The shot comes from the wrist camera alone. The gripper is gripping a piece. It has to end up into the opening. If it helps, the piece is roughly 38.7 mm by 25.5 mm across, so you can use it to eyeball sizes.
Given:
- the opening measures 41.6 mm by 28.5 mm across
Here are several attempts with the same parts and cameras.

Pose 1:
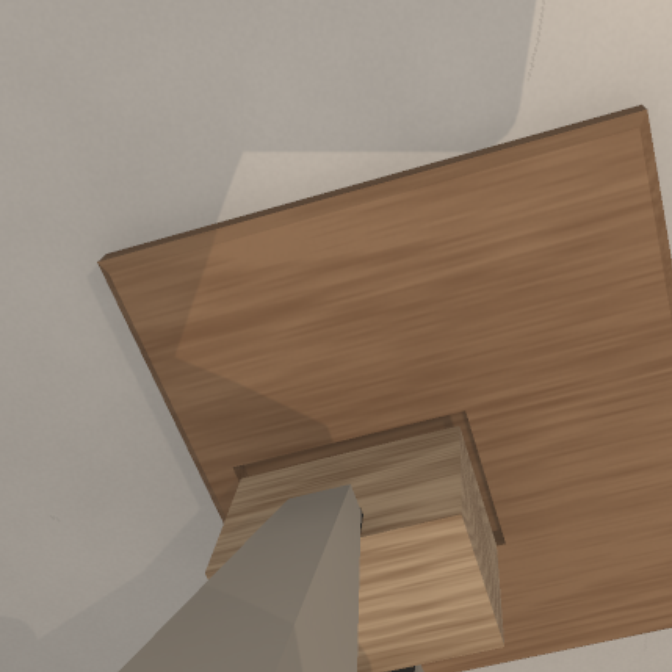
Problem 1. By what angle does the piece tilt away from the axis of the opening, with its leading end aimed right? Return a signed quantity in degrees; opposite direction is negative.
0

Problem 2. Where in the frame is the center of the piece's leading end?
(371, 512)

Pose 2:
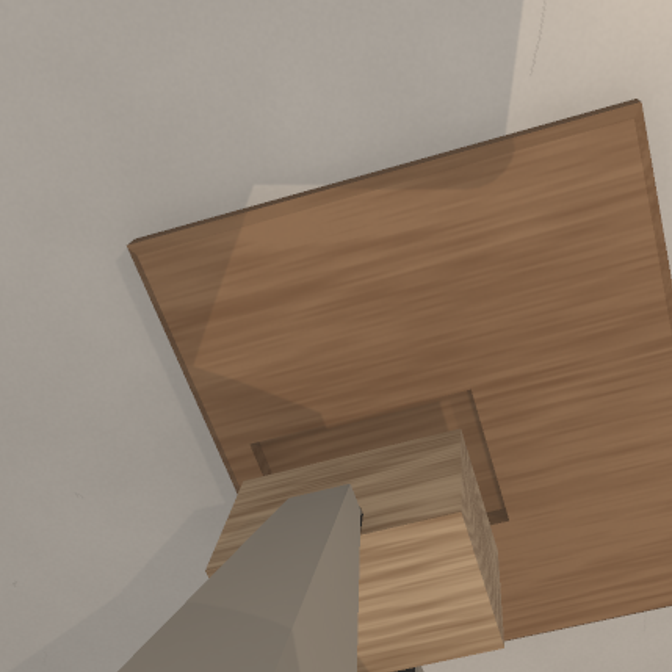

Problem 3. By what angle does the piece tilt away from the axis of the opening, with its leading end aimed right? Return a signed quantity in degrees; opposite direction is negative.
0

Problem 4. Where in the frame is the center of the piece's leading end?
(373, 516)

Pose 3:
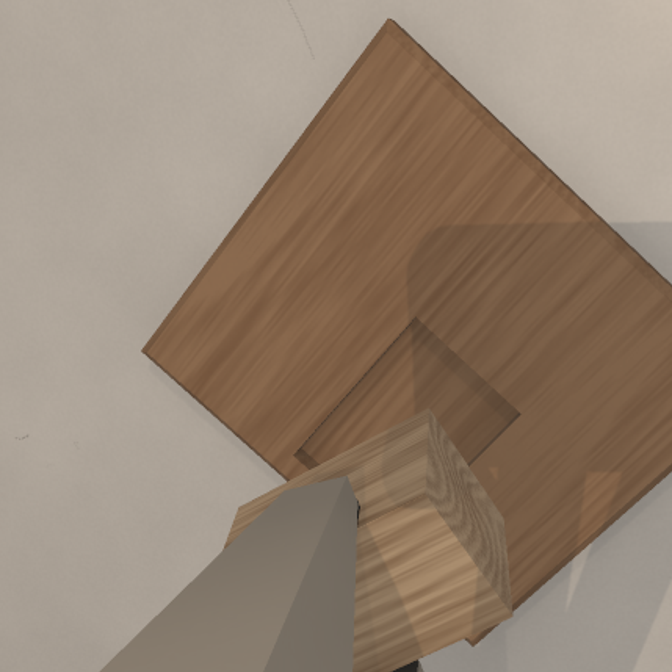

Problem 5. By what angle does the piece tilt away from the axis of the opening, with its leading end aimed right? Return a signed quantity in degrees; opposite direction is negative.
-12

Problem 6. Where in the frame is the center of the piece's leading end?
(371, 512)

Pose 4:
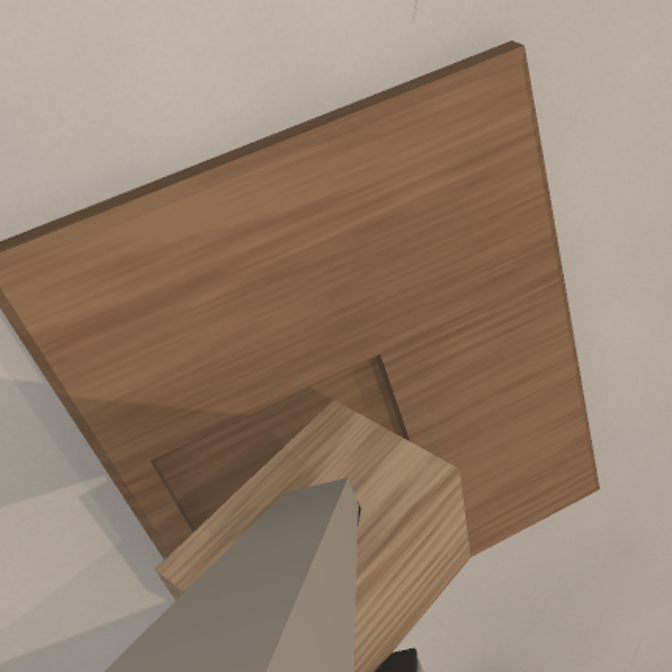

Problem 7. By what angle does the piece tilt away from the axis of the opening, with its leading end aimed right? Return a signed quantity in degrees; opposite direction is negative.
-25

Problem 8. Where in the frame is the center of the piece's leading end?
(270, 524)

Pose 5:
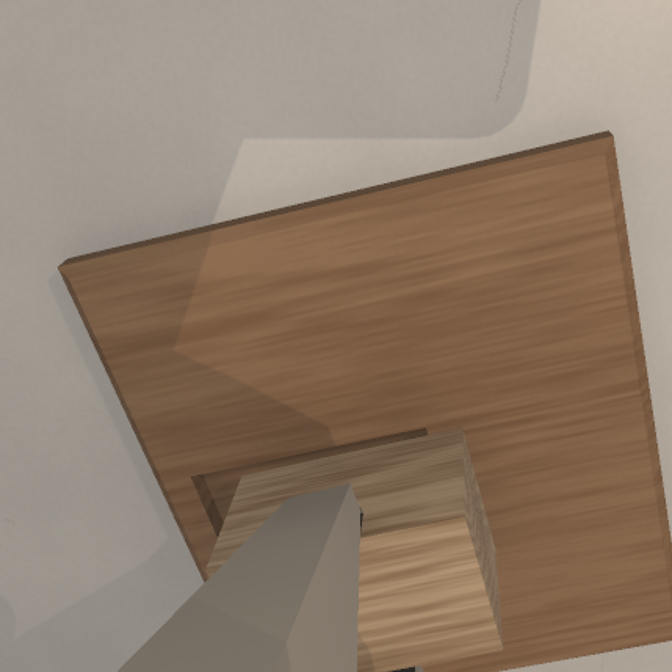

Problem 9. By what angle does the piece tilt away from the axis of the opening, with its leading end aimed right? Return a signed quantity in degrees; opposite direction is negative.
0

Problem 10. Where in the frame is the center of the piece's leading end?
(371, 512)

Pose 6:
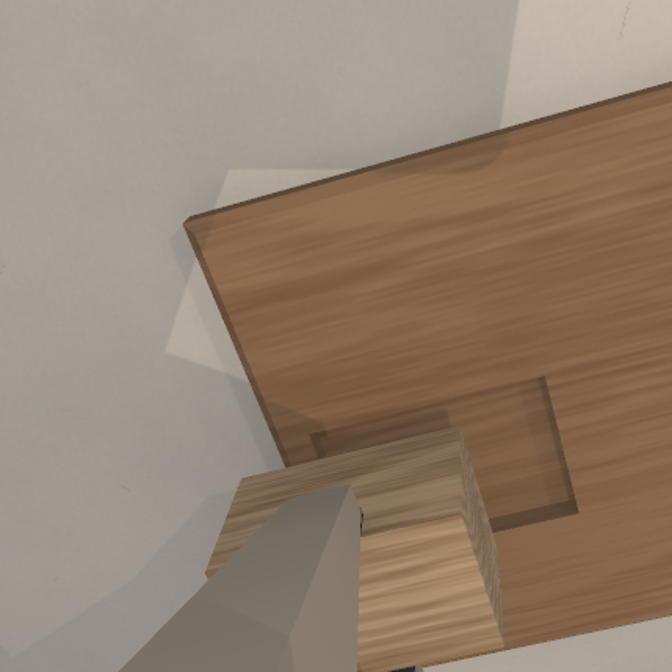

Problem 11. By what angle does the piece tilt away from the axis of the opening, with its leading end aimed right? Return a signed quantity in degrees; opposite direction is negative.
0

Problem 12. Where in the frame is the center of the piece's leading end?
(371, 512)
